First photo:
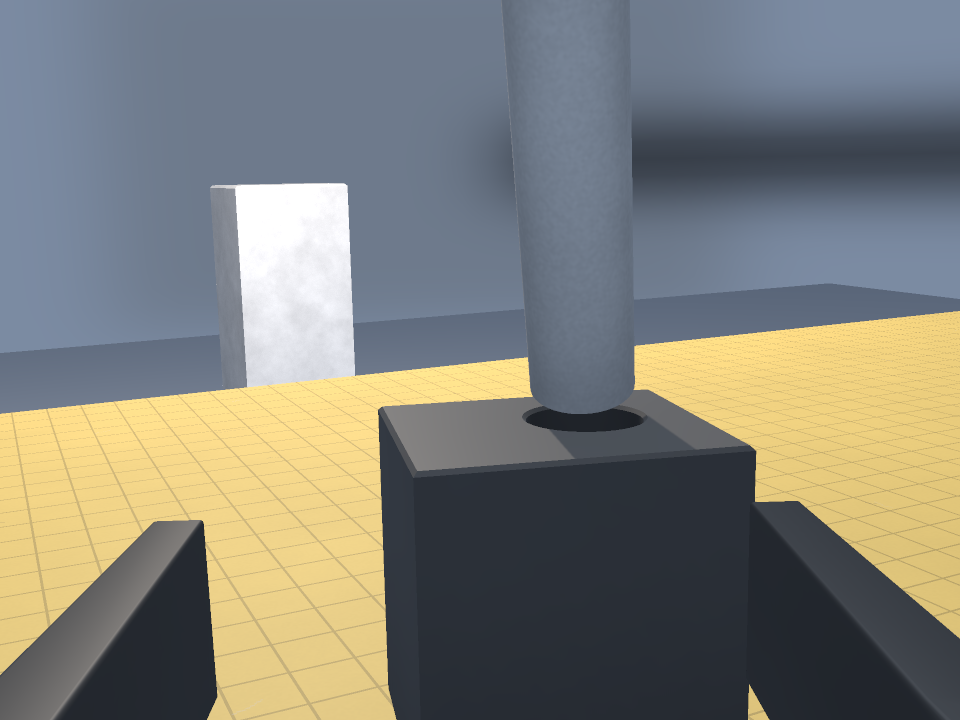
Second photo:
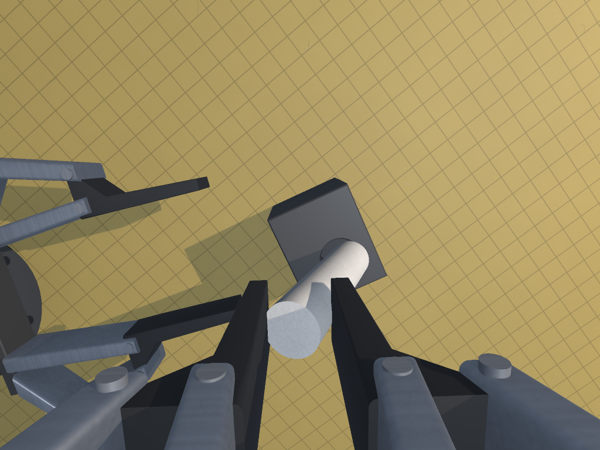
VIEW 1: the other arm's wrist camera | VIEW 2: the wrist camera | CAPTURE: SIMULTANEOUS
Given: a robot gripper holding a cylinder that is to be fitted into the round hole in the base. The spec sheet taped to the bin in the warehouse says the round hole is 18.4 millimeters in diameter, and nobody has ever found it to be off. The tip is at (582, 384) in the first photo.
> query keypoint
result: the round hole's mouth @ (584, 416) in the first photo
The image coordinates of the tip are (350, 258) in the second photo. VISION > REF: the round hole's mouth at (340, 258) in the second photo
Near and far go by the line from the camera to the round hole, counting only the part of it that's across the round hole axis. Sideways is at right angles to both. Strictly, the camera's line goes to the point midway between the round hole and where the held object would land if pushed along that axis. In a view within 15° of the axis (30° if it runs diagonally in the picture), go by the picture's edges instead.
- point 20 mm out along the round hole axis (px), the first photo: (584, 289)
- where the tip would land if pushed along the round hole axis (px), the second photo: (349, 256)
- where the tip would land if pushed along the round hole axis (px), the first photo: (582, 410)
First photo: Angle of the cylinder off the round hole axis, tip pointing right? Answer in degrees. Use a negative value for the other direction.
2.1
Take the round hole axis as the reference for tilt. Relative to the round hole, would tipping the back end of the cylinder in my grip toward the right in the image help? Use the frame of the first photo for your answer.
Yes
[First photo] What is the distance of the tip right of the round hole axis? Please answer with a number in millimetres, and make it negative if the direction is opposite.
-0.4
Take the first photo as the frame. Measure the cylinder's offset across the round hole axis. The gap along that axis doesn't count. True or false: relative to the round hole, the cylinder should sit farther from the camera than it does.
False
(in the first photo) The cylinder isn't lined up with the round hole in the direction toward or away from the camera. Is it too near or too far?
Too far
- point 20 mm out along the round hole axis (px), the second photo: (346, 271)
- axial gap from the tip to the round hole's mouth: 4.3 mm
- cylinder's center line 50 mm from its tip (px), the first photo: (568, 72)
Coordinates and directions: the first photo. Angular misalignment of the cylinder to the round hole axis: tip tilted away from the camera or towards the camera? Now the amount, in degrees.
away, 21.3°
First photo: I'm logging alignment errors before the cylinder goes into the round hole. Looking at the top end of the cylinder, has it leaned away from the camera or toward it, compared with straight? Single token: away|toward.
toward
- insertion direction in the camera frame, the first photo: [0.02, 0.98, 0.18]
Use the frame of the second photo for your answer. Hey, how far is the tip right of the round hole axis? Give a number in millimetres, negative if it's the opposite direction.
4.0
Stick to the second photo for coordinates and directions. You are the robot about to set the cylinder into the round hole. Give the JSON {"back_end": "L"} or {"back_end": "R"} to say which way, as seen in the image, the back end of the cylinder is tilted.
{"back_end": "L"}
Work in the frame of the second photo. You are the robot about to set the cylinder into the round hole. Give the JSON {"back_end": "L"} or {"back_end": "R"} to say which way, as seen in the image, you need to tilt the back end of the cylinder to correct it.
{"back_end": "R"}
